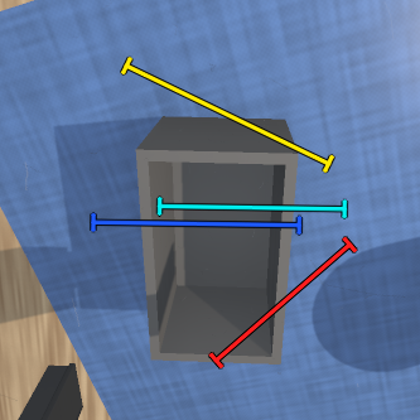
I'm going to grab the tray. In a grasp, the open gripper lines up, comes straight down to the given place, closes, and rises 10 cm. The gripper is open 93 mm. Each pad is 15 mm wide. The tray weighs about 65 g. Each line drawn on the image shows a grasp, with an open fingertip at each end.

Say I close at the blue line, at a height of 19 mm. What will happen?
It's held firmly, and lifts cleanly.
